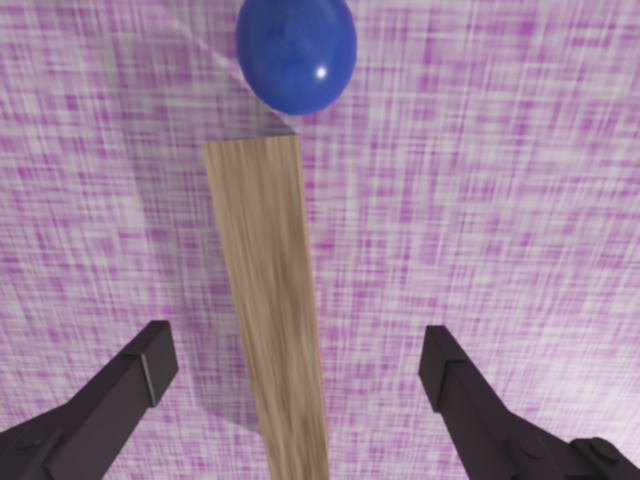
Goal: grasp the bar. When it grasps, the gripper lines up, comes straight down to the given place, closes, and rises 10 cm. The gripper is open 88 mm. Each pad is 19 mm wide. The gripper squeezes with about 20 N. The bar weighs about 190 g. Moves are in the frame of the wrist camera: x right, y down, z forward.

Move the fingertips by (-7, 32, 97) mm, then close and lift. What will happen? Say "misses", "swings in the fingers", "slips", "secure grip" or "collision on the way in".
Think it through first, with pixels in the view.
Open fingertips: (235, 339) and (361, 341)
Their height above the table: 2 mm
Way in: clear.
The fingers overlap it by 29 mm from their tips.
Width at the pads: 44 mm
Once gripped, the pads press on it about 5° from head-on.
Weight: about 190 g
Center of mass: (284, 336), 15 mm horizontally from the middle of where it's gripped
The pads can hold that.
Answer: secure grip

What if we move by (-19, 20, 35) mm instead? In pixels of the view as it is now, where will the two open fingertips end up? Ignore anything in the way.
(172, 360) and (355, 364)

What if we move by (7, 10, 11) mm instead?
(207, 360) and (428, 364)

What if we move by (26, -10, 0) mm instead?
(246, 317) and (492, 321)

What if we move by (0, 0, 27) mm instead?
(205, 323) and (399, 326)

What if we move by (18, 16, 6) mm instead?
(232, 382) and (463, 386)

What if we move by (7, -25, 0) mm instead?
(194, 275) and (440, 280)

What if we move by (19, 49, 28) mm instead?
(249, 428) and (441, 432)
